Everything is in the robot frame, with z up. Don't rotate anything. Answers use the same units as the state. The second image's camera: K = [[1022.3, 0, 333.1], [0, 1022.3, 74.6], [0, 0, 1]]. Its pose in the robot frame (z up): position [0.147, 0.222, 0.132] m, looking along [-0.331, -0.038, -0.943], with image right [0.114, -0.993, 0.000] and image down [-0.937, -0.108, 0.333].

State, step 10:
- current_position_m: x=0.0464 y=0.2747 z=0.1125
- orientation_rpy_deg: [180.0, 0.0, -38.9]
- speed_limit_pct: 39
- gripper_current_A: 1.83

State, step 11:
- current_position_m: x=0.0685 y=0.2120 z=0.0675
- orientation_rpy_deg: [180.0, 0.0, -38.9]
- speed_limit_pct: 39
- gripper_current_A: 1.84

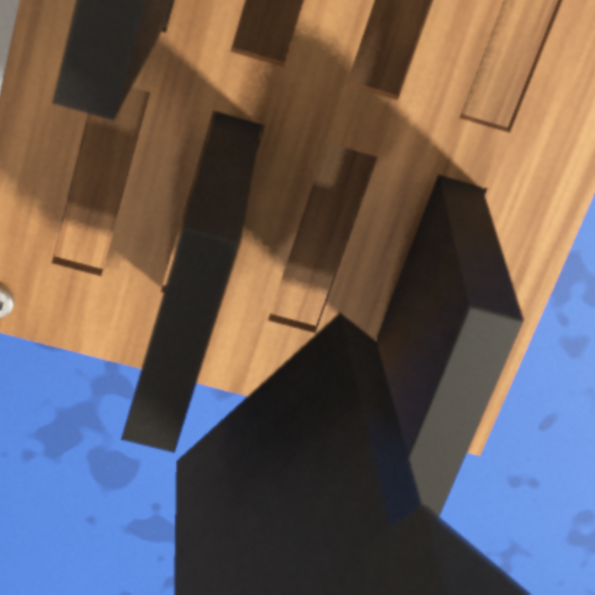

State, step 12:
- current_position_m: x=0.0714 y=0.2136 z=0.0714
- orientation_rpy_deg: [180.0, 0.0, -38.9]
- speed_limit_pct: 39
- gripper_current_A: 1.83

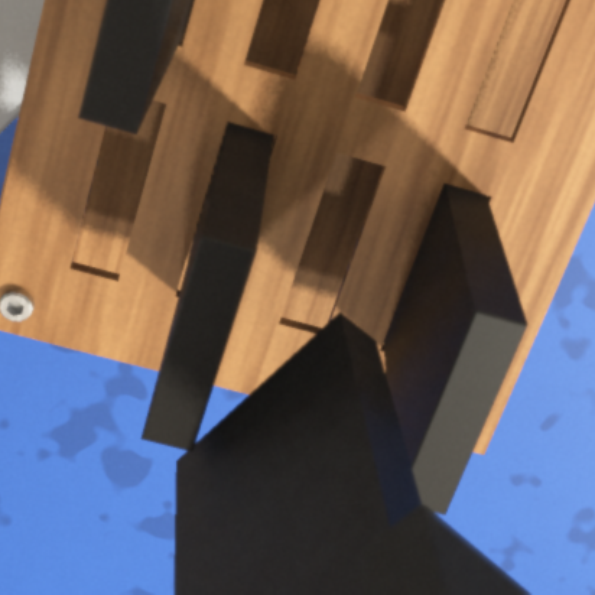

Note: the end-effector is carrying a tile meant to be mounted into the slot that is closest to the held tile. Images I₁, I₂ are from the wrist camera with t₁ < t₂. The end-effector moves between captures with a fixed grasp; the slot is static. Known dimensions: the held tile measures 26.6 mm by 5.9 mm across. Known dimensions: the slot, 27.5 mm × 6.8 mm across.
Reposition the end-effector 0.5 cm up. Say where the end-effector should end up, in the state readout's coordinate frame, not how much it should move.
x=0.0714 y=0.2136 z=0.0764
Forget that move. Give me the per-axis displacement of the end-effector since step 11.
x=0.0029 y=0.0016 z=0.0039
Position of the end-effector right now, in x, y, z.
x=0.0714 y=0.2136 z=0.0714
